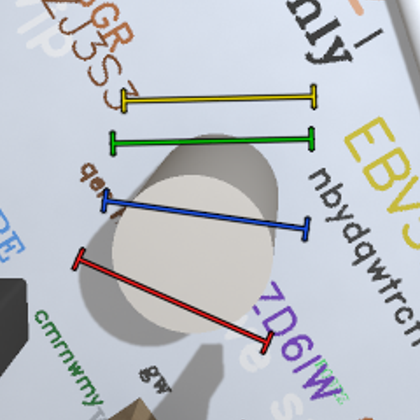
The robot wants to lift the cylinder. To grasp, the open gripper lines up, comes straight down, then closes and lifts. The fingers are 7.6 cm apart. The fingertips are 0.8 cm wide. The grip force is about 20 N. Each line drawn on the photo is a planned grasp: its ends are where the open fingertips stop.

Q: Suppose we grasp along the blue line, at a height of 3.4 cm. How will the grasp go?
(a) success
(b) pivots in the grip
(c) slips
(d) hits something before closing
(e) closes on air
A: a
